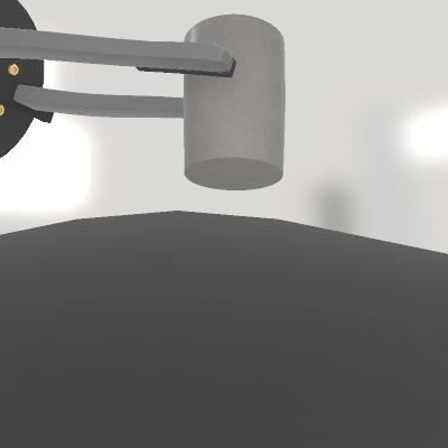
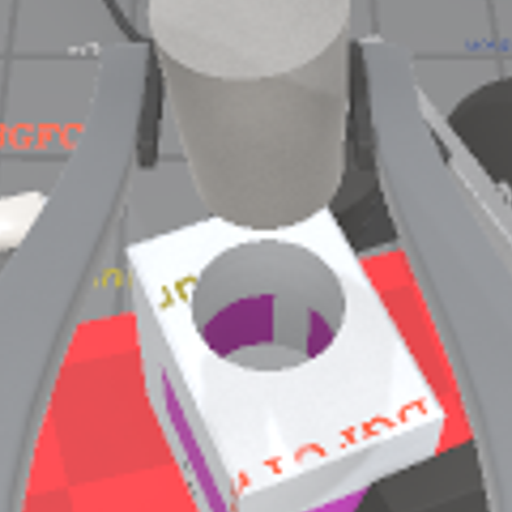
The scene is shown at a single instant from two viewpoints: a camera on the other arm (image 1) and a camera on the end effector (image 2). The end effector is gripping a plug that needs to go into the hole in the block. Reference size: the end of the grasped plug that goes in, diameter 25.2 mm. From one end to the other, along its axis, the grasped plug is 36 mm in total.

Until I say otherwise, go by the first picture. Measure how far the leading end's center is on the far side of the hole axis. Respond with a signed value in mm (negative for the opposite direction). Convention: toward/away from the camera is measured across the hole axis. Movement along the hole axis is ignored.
-3
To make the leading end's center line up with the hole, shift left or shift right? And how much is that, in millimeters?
left, 7 mm
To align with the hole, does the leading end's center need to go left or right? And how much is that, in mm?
left, 7 mm
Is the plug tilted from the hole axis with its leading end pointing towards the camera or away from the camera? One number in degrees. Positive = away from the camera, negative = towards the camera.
-4
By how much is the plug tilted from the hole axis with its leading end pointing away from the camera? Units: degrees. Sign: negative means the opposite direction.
-4
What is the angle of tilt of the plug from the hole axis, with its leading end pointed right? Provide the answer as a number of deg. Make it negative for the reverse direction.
-2
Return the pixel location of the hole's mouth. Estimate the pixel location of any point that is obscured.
[203, 296]
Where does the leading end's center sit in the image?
[233, 175]
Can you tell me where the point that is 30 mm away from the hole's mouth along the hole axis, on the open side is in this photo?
[204, 169]
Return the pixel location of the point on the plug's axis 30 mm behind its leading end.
[234, 65]
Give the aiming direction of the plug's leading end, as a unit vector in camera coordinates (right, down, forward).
[-0.05, 0.96, -0.28]
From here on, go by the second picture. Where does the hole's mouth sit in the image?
[267, 303]
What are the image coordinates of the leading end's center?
[267, 168]
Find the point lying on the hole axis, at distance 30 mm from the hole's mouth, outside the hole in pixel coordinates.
[269, 198]
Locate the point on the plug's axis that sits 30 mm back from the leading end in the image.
[252, 35]
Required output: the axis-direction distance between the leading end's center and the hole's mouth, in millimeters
28 mm
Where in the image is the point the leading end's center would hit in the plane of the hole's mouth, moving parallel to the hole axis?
[266, 266]
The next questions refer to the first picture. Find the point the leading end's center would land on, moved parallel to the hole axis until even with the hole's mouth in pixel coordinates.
[233, 296]
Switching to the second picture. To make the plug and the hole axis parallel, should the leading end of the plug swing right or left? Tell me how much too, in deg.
left, 4°
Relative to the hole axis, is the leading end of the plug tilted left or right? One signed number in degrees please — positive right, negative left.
4
